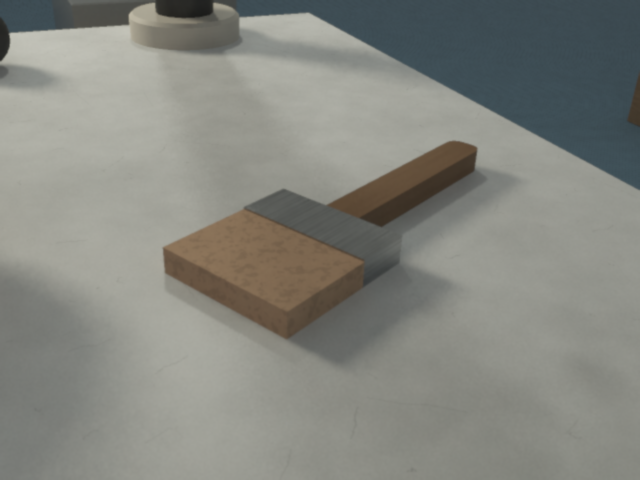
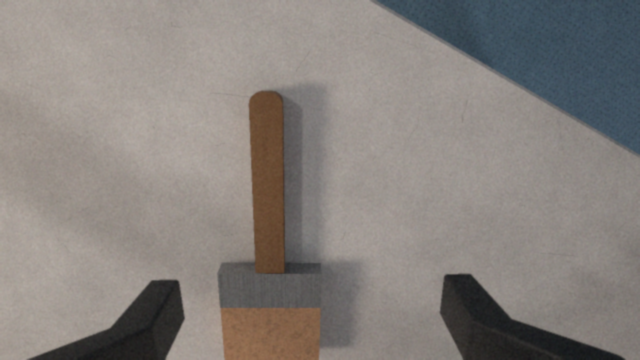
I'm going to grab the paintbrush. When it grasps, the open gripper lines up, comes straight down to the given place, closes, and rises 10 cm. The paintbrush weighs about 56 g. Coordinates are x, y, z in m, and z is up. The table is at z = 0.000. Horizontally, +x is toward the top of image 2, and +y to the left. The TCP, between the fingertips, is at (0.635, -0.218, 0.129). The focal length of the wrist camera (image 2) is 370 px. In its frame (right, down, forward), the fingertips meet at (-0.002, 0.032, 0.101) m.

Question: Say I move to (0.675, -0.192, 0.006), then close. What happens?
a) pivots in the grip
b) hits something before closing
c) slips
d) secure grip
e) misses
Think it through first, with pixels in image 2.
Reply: Open fingertips: (198, 98) and (327, 97)
Their height above the table: 0.006 m
Way in: clear.
The fingers overlap it by 0.006 m from their tips.
Width at the pads: 0.017 m
Once gripped, the pads press on it head-on.
Weight: about 56 g
Center of mass: (270, 273), 0.111 m horizontally from the middle of where it's gripped
The pads can hold that.
Answer: d

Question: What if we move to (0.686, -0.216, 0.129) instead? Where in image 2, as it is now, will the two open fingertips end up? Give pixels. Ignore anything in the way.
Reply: (146, 112) and (456, 109)

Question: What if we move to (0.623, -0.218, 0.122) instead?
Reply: (194, 321) and (429, 316)

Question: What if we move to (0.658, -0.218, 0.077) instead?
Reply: (219, 166) and (402, 163)
